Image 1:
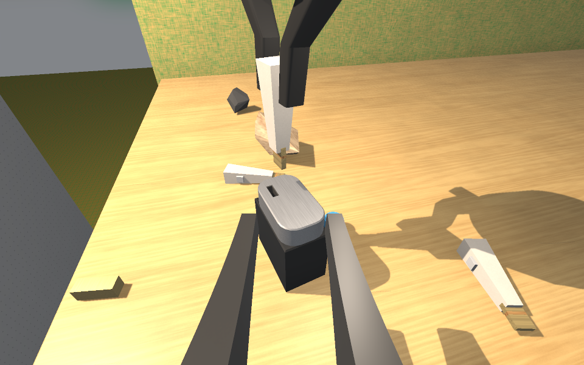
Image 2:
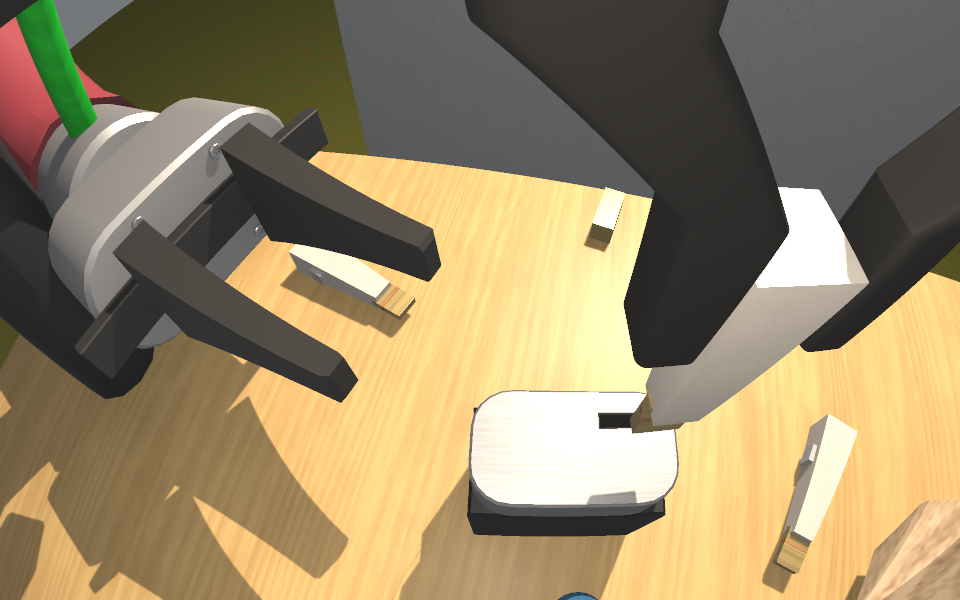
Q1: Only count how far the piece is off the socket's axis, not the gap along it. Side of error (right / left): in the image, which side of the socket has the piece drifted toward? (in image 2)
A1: Right

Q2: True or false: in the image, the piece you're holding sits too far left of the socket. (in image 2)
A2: False

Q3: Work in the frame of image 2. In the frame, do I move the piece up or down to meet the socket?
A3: up

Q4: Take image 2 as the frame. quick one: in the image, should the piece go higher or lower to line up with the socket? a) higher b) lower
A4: a

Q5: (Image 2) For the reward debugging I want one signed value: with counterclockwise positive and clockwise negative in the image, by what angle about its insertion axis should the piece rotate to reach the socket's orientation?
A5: -5°

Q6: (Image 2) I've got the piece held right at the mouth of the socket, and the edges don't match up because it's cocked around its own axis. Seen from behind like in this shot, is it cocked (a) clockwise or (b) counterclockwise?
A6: b
